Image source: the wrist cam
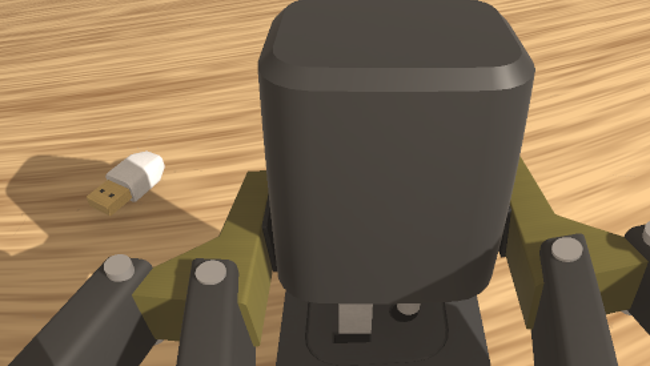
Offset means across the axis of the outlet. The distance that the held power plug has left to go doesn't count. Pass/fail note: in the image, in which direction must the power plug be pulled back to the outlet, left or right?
Left
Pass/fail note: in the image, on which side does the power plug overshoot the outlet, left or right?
Right
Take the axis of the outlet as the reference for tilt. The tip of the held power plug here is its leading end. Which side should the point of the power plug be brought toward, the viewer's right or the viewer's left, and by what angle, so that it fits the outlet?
The viewer's right, 5°
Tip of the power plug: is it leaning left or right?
Left.
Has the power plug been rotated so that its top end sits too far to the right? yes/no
yes
